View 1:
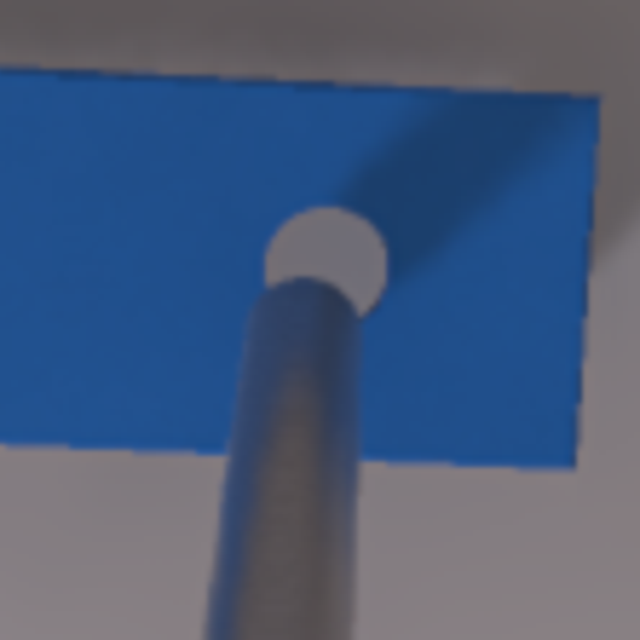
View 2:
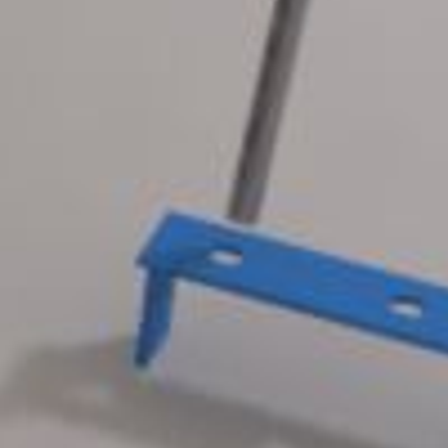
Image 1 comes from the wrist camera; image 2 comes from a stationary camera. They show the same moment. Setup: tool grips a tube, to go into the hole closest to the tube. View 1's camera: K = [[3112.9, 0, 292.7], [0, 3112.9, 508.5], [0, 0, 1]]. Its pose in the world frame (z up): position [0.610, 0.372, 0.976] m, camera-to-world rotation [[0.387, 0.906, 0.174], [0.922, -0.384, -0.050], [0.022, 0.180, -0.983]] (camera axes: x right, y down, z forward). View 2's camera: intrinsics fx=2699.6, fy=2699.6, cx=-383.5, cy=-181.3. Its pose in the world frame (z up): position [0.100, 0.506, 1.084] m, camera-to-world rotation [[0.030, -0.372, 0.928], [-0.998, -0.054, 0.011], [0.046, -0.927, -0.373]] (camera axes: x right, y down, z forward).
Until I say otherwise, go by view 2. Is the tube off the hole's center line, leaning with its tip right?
no
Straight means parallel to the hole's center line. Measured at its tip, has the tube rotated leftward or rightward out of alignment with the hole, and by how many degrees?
Leftward, 4°
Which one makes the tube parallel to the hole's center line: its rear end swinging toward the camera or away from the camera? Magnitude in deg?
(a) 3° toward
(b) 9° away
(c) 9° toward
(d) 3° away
c
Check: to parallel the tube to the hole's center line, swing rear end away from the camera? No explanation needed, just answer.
no
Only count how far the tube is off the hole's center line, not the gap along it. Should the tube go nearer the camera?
Yes
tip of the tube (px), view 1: (303, 333)
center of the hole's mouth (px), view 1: (327, 270)
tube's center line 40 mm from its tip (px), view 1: (284, 564)
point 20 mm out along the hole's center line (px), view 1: (338, 305)
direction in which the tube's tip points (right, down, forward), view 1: [0.03, -0.35, 0.94]
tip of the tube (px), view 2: (241, 219)
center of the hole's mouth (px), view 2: (226, 253)
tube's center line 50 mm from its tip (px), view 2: (290, 10)
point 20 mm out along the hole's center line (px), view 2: (237, 175)
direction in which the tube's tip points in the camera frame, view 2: [-0.16, 0.96, 0.24]
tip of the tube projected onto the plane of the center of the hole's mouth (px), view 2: (236, 249)
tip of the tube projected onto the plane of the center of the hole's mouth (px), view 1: (300, 319)
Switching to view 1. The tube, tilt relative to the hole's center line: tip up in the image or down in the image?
up
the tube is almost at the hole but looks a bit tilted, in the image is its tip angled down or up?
its tip is angled up.
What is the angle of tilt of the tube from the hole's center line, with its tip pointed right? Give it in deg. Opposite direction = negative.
3
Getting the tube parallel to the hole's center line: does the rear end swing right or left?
right
